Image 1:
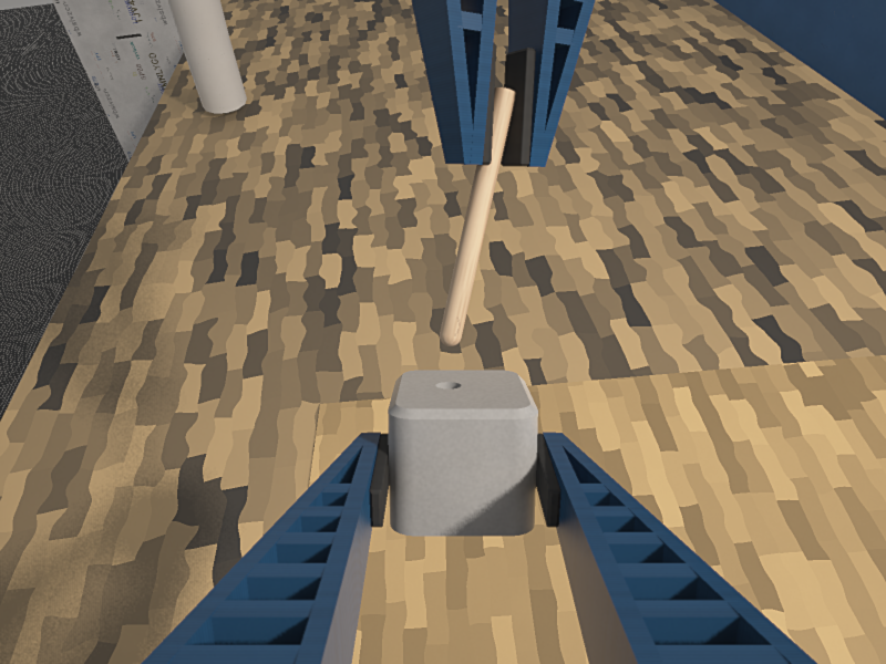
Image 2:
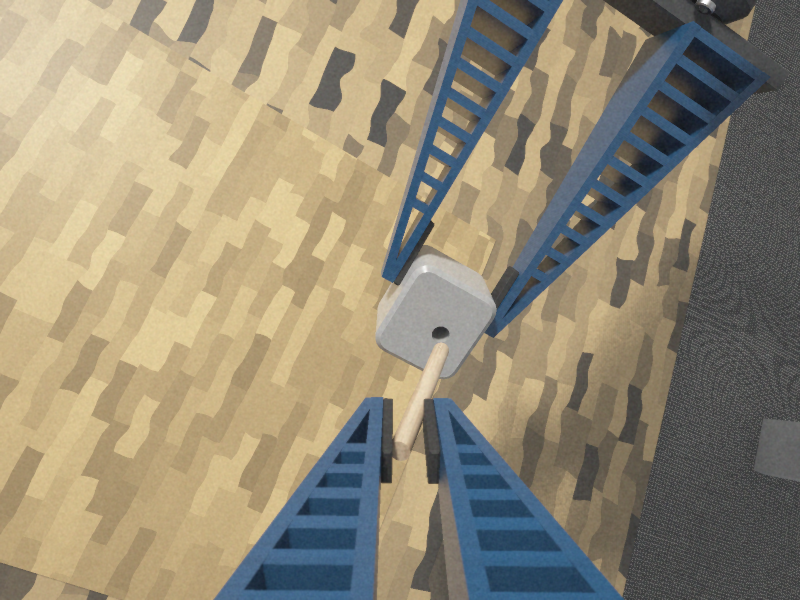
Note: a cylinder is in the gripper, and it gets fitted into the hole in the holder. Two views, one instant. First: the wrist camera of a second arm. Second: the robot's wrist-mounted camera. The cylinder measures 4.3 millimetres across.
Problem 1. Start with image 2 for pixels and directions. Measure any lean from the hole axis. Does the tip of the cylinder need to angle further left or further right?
Further left
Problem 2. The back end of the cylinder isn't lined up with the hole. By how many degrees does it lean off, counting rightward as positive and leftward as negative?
-14°
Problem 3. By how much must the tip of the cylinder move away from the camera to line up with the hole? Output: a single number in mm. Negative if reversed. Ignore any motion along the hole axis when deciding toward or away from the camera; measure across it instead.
-0.3
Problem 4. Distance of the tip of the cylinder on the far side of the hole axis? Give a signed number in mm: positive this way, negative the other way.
0.3
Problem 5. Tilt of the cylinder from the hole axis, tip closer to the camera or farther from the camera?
farther
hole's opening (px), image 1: [448, 385]
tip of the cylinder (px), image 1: [448, 346]
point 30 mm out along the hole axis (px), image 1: [448, 230]
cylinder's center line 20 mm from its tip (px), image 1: [470, 244]
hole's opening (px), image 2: [440, 334]
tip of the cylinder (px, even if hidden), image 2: [442, 347]
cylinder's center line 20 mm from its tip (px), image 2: [428, 381]
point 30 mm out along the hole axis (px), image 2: [450, 386]
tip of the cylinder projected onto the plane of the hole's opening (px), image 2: [440, 335]
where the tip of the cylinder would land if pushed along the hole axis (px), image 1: [448, 384]
